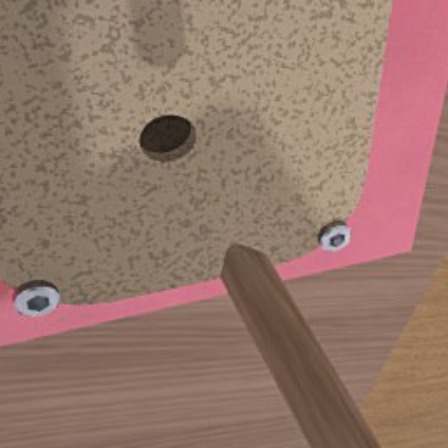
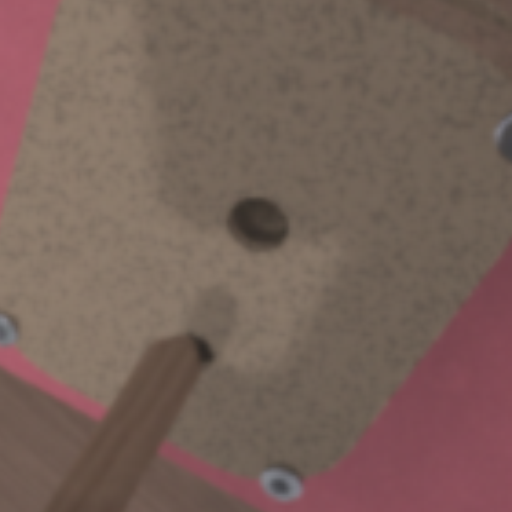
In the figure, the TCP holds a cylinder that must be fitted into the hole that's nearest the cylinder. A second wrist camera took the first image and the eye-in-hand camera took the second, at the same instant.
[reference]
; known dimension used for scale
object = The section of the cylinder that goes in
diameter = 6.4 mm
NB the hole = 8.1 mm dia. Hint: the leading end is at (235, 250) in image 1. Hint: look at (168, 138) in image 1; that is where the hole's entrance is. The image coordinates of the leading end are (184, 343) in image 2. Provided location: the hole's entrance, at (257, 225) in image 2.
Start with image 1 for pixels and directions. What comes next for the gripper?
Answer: It's lined up and straight, so slide it straight in.
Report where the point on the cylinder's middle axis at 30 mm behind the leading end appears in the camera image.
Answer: (334, 427)
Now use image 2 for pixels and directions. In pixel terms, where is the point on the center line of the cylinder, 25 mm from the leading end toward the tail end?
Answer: (93, 495)
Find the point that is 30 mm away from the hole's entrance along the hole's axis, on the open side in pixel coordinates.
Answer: (176, 360)
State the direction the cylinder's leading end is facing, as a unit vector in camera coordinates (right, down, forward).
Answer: [0.44, -0.58, 0.69]
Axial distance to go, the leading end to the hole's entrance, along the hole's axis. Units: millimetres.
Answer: 26.3 mm
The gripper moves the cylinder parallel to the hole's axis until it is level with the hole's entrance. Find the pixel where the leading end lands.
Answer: (254, 228)
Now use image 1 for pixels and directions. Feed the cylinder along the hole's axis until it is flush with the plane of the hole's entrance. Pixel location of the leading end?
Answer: (169, 135)
